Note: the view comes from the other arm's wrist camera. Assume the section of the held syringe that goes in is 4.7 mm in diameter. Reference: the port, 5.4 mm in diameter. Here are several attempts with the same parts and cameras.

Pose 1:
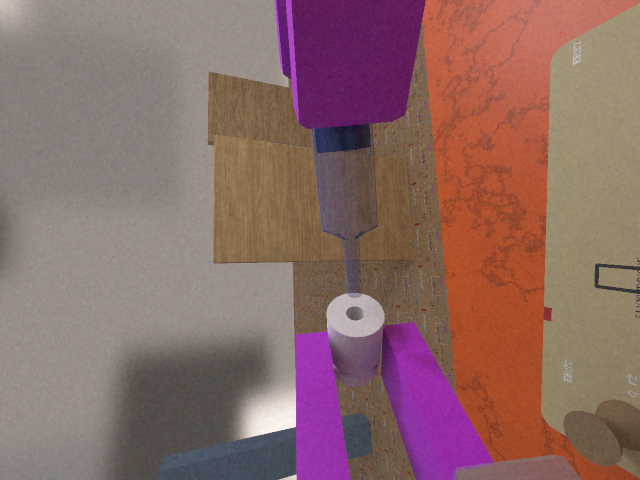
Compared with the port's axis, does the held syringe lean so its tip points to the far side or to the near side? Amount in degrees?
Near side, 19 degrees
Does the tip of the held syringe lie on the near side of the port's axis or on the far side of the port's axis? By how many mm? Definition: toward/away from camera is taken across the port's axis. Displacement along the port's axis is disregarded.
0 mm
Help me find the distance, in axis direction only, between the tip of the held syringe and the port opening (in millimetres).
7 mm

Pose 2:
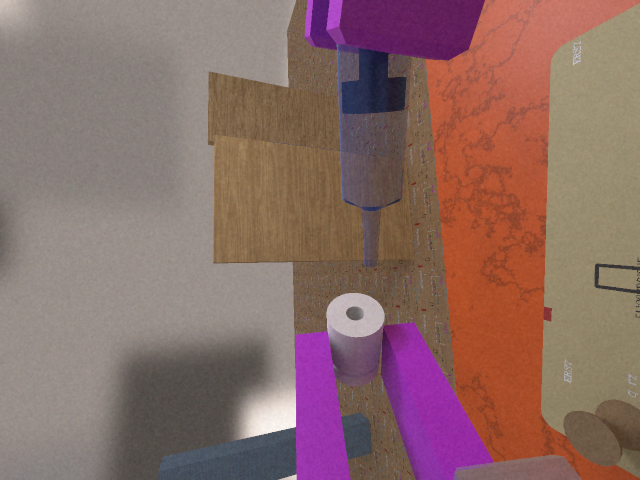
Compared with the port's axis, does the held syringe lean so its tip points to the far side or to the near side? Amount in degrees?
Near side, 7 degrees
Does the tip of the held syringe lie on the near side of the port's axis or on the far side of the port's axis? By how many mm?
Far side, 5 mm
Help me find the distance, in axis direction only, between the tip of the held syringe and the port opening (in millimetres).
15 mm

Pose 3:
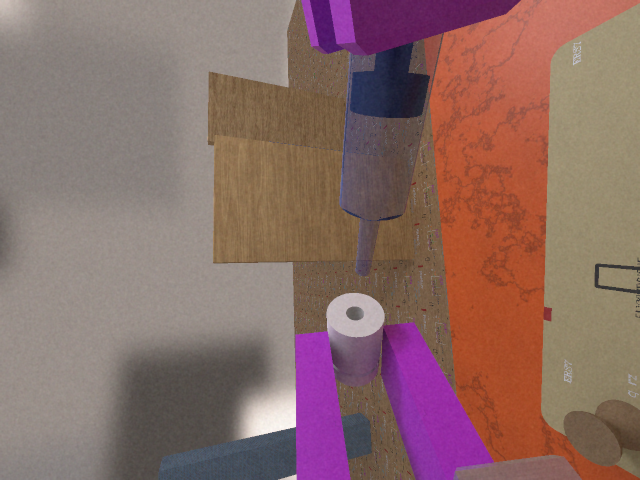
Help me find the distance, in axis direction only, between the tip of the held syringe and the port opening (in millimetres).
16 mm

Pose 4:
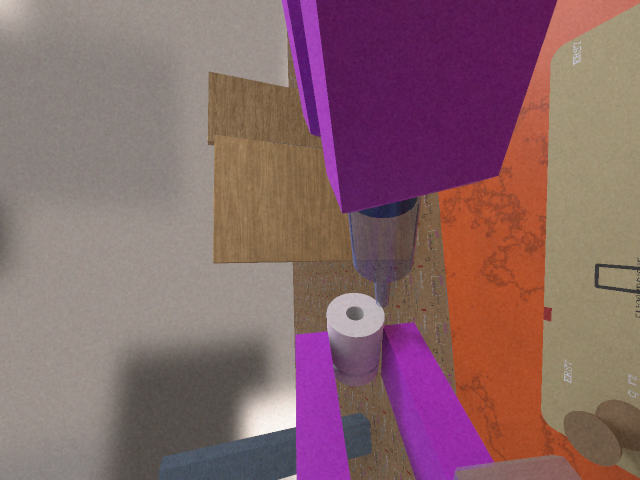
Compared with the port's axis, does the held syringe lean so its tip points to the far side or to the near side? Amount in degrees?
Far side, 12 degrees
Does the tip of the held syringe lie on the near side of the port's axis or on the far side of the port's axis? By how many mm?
Far side, 4 mm
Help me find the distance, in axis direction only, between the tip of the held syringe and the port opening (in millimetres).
2 mm

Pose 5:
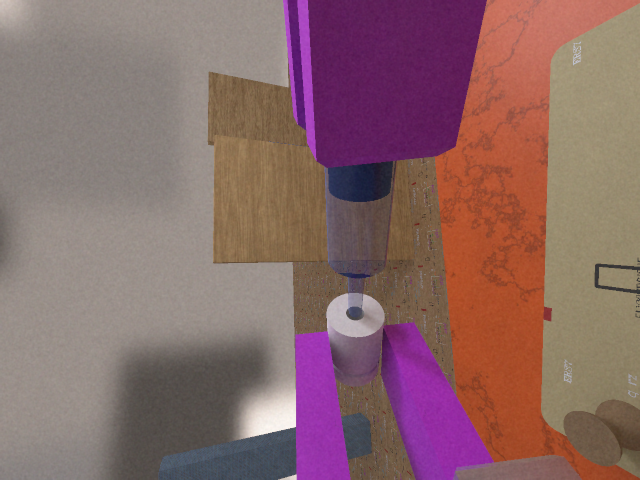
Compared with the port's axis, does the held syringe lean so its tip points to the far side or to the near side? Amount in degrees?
0 degrees
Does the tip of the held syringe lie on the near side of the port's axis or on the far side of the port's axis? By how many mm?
0 mm
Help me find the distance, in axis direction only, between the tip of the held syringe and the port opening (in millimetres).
0 mm

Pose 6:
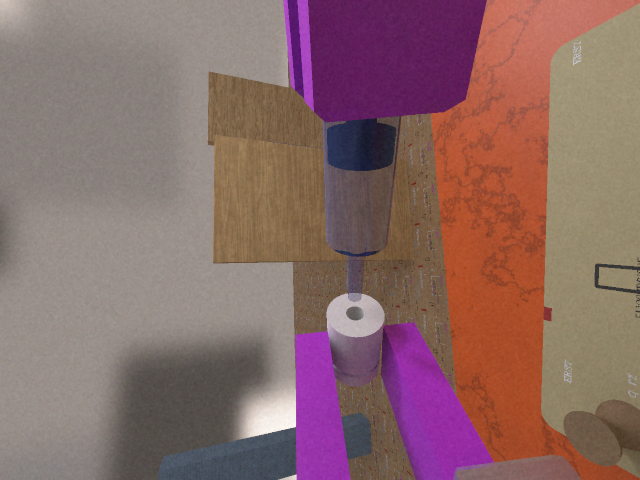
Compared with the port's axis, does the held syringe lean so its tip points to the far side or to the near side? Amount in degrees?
0 degrees
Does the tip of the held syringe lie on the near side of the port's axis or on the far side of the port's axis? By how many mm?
0 mm
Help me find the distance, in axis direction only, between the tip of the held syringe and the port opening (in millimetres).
7 mm

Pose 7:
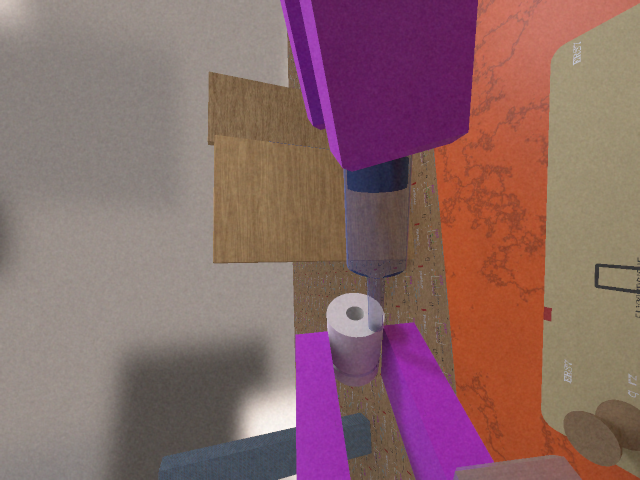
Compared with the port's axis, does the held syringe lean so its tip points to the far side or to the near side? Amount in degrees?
Near side, 12 degrees
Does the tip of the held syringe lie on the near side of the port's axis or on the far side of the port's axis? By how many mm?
Near side, 5 mm
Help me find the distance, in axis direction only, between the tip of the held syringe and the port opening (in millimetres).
1 mm

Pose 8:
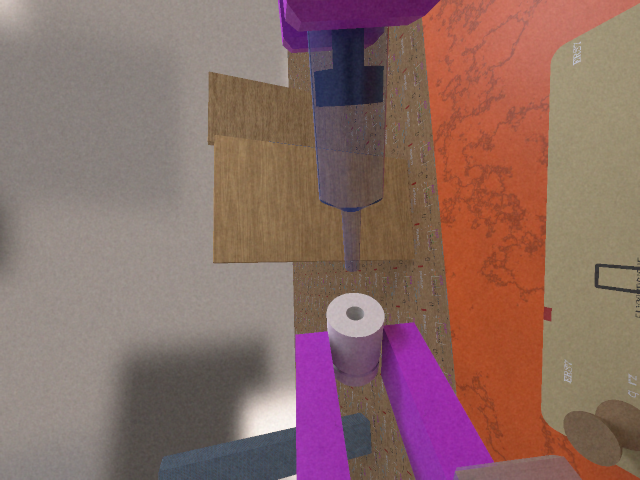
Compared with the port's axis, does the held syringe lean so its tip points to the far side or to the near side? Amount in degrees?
Near side, 7 degrees
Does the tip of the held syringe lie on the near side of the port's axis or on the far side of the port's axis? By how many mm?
0 mm
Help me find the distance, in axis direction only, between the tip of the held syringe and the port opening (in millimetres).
17 mm
